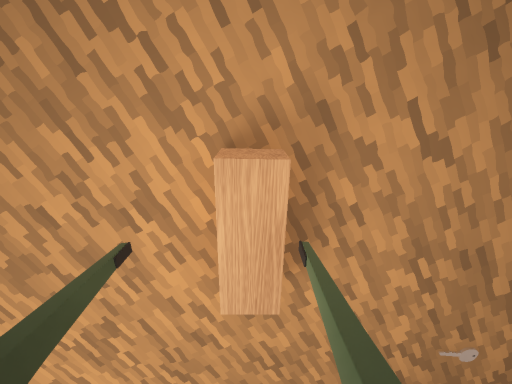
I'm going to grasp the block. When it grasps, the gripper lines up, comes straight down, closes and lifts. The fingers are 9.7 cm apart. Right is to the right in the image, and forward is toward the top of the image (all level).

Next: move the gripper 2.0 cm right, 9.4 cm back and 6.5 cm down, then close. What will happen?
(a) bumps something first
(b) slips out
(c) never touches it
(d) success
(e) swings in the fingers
d

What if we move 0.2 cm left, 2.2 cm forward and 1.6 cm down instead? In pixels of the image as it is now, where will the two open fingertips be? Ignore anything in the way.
(134, 200) and (293, 199)

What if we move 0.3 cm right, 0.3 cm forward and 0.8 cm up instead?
(129, 250) and (308, 248)
